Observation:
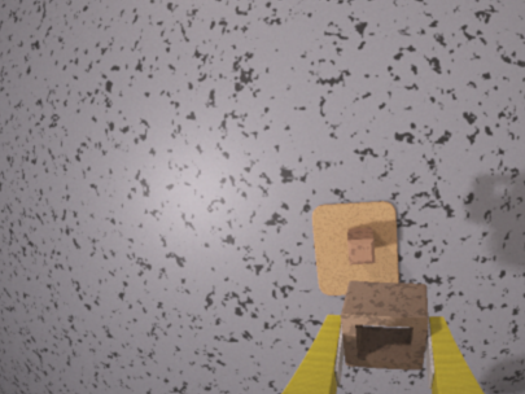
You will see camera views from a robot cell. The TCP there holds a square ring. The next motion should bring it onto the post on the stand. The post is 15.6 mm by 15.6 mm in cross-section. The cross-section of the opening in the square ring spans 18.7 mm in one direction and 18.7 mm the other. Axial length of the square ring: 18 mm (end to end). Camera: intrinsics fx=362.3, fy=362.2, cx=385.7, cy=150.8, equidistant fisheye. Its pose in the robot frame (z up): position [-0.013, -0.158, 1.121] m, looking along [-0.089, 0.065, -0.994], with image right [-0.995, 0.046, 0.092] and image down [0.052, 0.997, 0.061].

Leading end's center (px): (387, 310)
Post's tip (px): (361, 253)
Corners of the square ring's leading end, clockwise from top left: (348, 279), (427, 283), (422, 336), (352, 332)
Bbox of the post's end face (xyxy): [351, 243, 372, 262]
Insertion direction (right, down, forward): [-0.09, -0.06, 0.99]
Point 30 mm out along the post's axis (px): (363, 272)
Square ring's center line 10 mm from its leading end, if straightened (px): (390, 323)
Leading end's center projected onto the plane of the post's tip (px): (374, 244)
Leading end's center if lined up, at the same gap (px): (367, 322)
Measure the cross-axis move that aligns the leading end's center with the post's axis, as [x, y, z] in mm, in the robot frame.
[7.7, 4.8, 0.0]
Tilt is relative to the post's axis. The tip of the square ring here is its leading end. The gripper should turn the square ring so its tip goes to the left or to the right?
So the tip goes to the left.
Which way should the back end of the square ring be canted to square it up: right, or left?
It should be canted right.
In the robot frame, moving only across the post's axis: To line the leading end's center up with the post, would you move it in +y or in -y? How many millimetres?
4.8 mm +y
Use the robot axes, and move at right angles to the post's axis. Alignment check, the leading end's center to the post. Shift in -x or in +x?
+x
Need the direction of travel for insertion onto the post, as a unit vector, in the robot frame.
[0.00, 0.00, -1.00]
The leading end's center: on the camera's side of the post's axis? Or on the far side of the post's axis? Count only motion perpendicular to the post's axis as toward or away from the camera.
Camera's side
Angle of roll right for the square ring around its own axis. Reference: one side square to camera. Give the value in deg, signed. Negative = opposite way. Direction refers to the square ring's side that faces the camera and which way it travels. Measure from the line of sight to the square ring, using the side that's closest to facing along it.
-3
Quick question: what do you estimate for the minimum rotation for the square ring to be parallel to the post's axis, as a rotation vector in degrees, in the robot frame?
[14, -10, 0]
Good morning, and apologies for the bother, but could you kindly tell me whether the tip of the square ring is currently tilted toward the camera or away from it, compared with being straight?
Toward
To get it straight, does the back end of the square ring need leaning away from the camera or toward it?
Toward the camera
